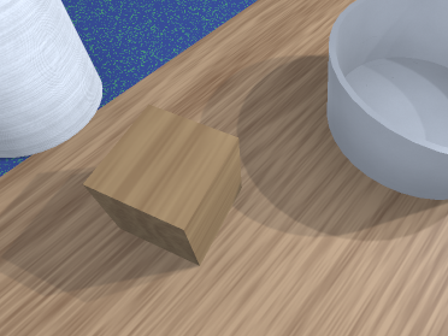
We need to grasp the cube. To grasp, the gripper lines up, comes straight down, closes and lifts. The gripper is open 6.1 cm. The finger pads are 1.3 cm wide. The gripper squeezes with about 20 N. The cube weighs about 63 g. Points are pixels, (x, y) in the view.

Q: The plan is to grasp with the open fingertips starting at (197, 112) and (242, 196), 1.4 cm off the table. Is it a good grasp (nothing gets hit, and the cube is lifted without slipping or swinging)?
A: No
